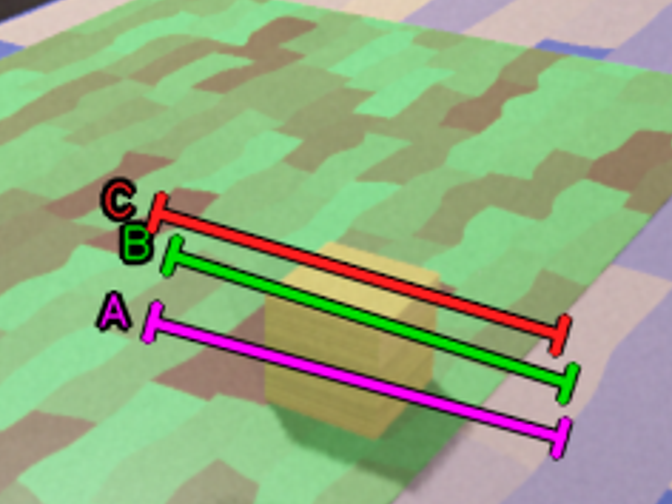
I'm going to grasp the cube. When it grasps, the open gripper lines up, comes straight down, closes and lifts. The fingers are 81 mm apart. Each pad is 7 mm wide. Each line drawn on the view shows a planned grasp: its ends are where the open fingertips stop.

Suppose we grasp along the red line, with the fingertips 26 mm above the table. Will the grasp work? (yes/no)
no
